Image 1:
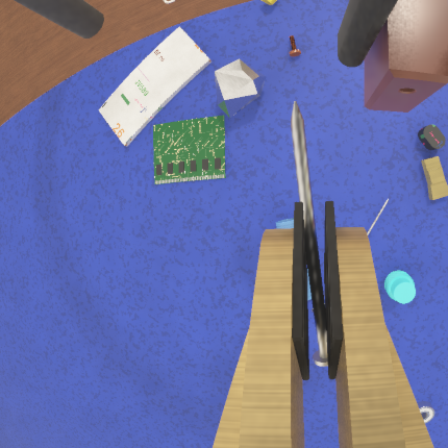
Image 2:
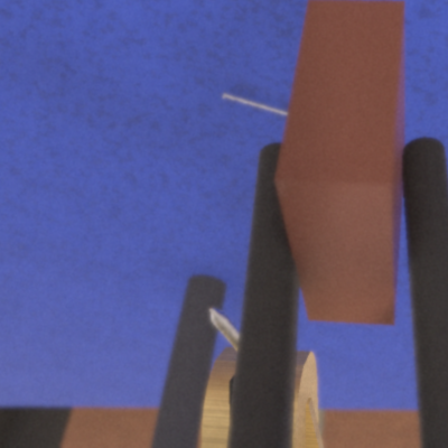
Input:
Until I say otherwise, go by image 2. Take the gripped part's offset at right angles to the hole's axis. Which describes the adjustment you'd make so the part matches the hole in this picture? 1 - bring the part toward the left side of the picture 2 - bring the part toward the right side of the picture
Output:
2

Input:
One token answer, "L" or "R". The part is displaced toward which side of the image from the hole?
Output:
L

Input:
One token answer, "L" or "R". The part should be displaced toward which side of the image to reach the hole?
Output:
R

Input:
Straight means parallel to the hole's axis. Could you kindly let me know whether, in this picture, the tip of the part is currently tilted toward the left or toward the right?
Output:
The tip is tilted toward the left.

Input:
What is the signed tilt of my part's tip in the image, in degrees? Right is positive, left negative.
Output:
-7°

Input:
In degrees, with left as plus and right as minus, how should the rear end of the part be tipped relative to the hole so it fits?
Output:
+7°
